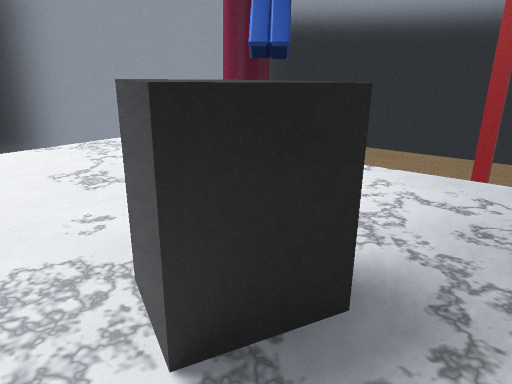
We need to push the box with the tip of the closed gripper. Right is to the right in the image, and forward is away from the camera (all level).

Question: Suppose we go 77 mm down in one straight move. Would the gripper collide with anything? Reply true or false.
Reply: true
